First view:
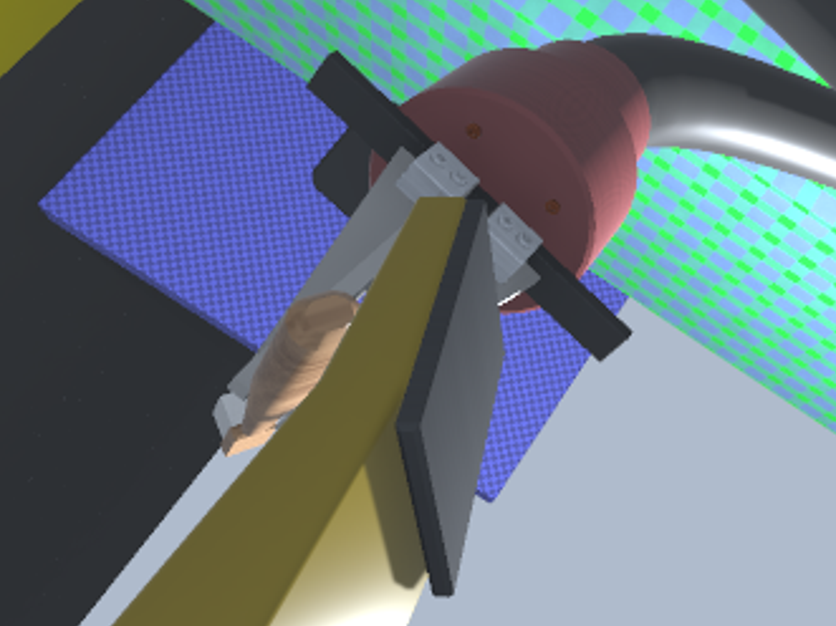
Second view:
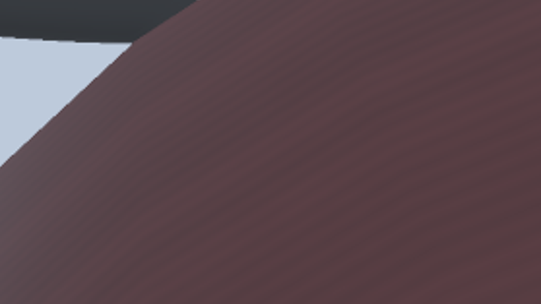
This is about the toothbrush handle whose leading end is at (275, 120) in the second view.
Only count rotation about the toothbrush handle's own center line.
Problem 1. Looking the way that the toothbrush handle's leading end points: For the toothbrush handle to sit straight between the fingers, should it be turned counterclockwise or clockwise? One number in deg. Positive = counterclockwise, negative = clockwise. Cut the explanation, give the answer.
-27
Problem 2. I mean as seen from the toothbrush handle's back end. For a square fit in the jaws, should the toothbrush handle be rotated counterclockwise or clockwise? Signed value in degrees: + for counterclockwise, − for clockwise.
-27
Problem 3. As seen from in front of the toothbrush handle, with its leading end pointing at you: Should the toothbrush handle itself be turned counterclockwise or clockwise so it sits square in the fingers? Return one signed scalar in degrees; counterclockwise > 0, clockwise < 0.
27
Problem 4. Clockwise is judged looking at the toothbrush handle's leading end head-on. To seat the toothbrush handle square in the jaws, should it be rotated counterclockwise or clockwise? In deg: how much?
counterclockwise, 27 degrees
